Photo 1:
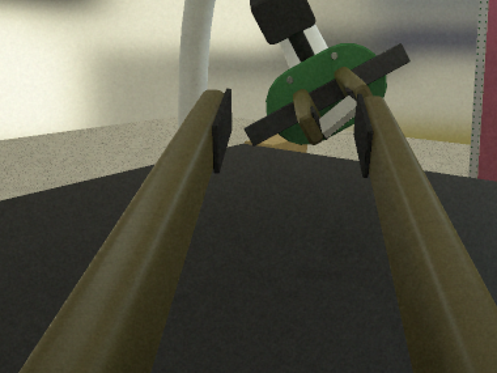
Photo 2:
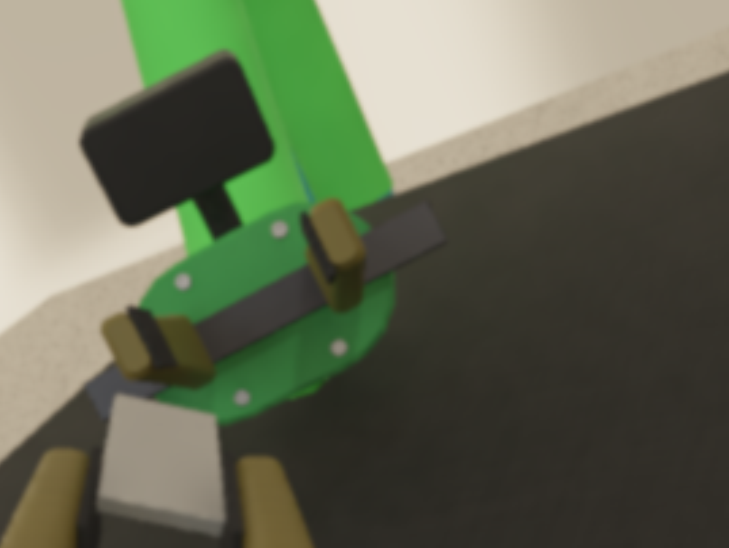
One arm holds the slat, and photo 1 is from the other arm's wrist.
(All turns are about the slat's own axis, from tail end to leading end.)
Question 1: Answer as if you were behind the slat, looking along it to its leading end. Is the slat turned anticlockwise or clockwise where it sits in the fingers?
Clockwise
